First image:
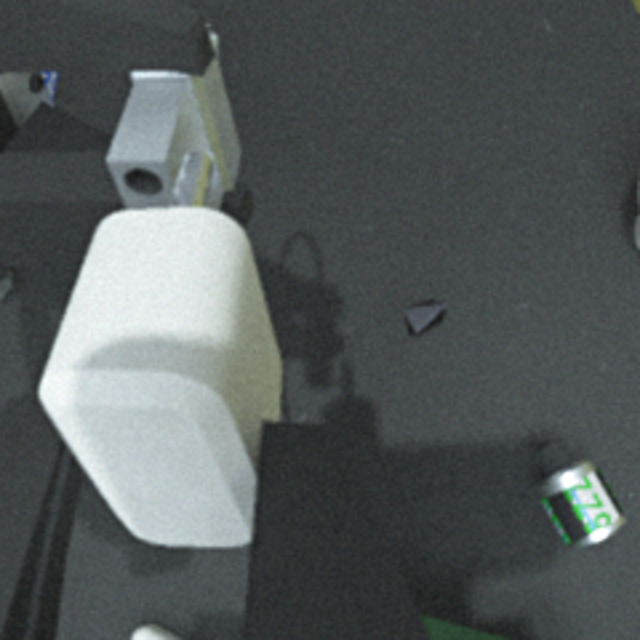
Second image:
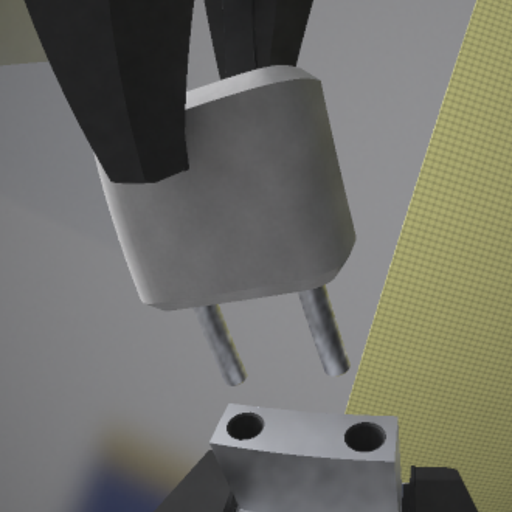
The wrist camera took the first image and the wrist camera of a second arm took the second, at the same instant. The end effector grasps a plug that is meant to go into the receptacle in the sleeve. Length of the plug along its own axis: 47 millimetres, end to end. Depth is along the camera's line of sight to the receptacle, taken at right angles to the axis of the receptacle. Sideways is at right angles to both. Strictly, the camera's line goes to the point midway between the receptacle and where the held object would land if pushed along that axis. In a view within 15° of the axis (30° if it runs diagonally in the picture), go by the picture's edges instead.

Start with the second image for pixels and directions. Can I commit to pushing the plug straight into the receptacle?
Not yet. Swing the plug's rear end 9° right and 8° closer to the camera, pivoting on its tip. Shift the plug 0.7 mm right and 11.5 mm closer to the camera. Then push it straight in.
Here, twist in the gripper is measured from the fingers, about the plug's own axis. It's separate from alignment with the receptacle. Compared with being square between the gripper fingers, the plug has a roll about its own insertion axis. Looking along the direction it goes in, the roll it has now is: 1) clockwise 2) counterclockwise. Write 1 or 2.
2
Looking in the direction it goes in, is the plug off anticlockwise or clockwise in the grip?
anticlockwise
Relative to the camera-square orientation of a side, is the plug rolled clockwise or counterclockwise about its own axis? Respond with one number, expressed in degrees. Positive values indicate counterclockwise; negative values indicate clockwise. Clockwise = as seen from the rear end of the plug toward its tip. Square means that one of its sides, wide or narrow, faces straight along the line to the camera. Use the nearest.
-27
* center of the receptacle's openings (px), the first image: (159, 221)
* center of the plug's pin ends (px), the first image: (213, 213)
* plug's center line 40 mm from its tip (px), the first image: (170, 437)
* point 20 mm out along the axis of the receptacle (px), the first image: (132, 328)
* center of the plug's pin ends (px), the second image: (285, 376)
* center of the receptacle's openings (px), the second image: (303, 432)
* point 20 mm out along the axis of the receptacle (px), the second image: (279, 324)
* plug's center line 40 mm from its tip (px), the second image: (208, 139)
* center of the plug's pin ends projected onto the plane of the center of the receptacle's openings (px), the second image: (287, 386)
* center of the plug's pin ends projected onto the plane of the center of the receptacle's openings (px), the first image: (215, 201)
